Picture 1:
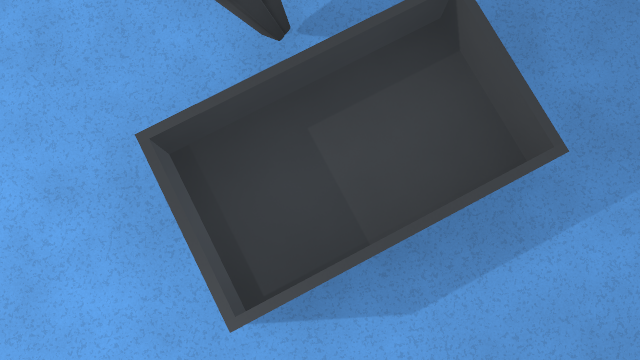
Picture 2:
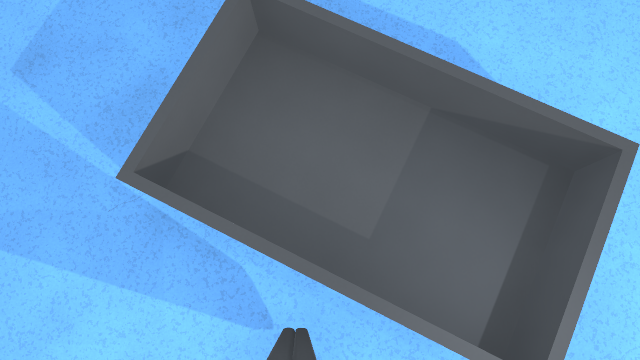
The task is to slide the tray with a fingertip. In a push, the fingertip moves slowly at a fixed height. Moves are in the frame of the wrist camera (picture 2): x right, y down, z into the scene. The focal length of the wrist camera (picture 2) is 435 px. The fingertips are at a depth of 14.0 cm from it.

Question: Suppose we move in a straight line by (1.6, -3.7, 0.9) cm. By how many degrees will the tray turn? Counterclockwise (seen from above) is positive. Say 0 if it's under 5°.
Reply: 0

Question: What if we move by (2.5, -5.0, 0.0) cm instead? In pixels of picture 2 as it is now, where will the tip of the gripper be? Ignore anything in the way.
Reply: (373, 187)
